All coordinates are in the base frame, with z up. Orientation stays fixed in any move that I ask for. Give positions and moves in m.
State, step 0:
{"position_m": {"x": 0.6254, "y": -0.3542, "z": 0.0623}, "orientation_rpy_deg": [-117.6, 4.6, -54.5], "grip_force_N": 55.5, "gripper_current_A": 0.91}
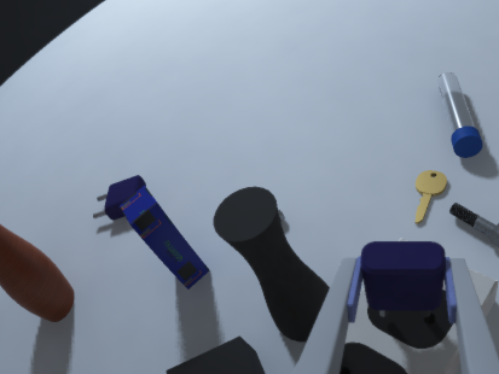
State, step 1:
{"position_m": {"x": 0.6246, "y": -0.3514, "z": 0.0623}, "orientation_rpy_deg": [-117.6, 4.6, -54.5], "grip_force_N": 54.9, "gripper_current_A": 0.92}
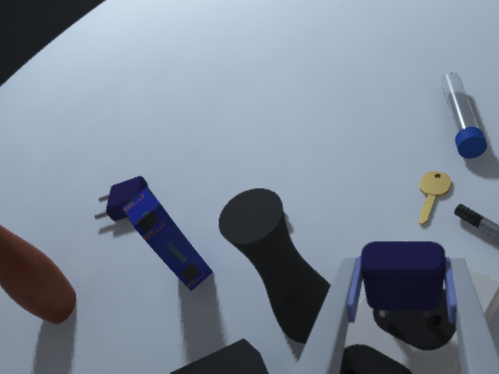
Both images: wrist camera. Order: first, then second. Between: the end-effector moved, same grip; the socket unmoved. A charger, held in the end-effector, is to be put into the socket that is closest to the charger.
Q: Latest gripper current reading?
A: 0.92 A
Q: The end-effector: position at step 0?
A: {"x": 0.6254, "y": -0.3542, "z": 0.0623}
